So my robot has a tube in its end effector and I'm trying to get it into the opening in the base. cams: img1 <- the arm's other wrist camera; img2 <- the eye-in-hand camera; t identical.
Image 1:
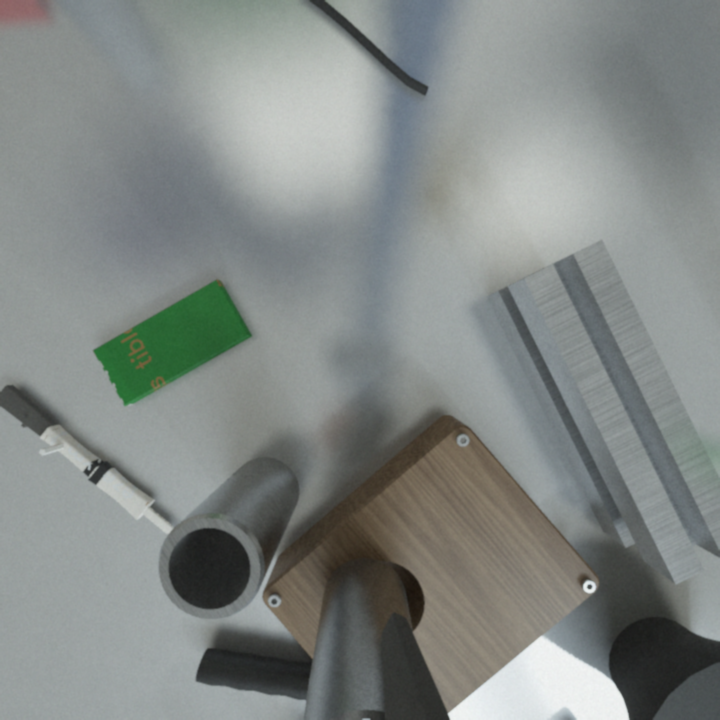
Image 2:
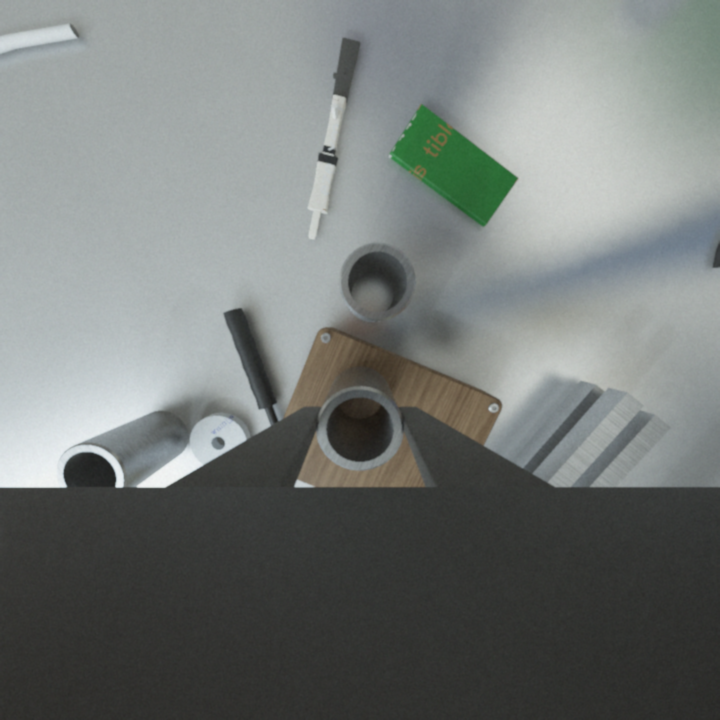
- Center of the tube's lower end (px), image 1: (364, 599)
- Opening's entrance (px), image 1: (382, 602)
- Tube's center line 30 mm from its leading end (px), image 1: (365, 692)
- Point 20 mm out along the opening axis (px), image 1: (386, 657)
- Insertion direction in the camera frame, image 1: [0.01, -0.01, 1.00]
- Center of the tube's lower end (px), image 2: (359, 396)
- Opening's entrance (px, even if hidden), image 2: (359, 409)
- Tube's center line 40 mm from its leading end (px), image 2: (359, 423)
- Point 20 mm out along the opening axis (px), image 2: (359, 422)
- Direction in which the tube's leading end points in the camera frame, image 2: [0.00, -0.13, 0.99]
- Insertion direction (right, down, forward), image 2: [0.00, -0.13, 0.99]
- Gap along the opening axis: 2.6 mm
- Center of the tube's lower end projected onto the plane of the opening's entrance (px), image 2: (360, 395)
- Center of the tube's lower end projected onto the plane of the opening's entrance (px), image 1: (364, 593)
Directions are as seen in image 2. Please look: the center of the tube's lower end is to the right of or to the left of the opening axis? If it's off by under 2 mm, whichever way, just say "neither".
neither
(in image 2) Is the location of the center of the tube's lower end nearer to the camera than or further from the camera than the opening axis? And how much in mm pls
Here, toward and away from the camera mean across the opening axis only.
Nearer, 8.0 mm
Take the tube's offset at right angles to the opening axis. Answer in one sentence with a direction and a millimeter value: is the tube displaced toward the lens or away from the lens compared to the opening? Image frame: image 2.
It is displaced 8.0 mm toward the lens.
